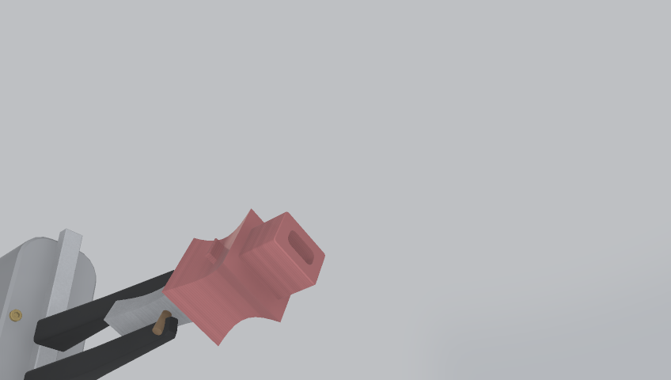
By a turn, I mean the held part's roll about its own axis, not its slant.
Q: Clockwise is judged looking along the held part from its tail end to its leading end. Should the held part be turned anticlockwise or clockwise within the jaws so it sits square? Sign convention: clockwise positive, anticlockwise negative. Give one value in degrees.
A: 23
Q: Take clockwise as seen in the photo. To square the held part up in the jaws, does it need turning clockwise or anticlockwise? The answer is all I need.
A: anticlockwise
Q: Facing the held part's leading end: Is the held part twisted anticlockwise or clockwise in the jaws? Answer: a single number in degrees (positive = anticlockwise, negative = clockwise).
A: -23
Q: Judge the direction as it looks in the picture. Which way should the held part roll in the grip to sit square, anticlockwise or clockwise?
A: anticlockwise
